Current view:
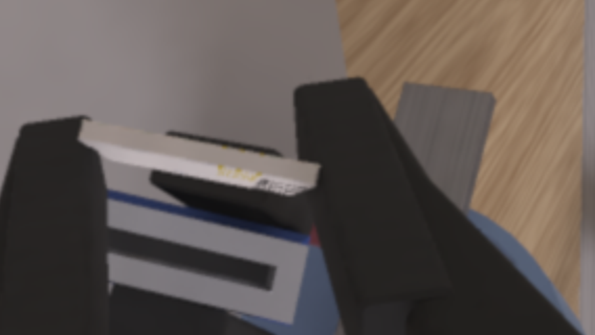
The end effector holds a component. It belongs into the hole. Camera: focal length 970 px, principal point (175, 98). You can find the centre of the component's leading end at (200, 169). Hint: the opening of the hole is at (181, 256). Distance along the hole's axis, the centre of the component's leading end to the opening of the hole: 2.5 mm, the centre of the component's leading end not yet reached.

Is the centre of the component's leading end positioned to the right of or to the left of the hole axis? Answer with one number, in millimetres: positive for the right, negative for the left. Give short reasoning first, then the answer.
Leading end at (200, 169), hole at (181, 256)
Gap along the axis ≈ 2.5 mm
Pushed straight in, it lands at (201, 170)
Its miss has a component of 19.9 px to the right
Scale that way ≈ 7.47 px/mm
Offset = 19.9 / 7.47 = 2.7 mm
Final answer: 2.7
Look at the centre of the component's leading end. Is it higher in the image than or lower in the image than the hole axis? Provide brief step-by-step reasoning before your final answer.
Leading end at (200, 169), hole at (181, 256)
Gap along the axis ≈ 2.5 mm
Pushed straight in, it lands at (201, 170)
Its miss has a component of 86.0 px toward the top of the picture
Scale that way ≈ 7.51 px/mm
Offset = 86.0 / 7.51 = 11.5 mm
Final answer: higher
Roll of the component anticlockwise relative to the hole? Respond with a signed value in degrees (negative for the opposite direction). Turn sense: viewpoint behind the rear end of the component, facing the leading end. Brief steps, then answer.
Across its leading end, its midline runs from (112, 152) to (290, 187)
Matched to the hole, that would run from (112, 149) to (289, 190)
So it's rolled about 2° anticlockwise
Final answer: 2
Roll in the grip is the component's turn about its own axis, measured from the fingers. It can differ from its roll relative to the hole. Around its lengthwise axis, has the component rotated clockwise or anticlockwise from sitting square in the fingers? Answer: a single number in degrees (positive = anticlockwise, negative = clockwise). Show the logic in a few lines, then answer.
Across its leading end, its midline runs from (112, 152) to (290, 187)
Square in the fingers, that would run from (110, 182) to (291, 157)
So it's rolled about 19° clockwise
Final answer: -19
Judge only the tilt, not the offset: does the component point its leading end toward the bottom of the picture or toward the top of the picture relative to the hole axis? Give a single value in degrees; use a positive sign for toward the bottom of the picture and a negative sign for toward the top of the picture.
0
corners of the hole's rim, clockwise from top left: (92, 222), (277, 266), (271, 291), (86, 247)
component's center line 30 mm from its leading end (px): (198, 153)
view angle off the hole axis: 3°
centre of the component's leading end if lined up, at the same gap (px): (180, 257)
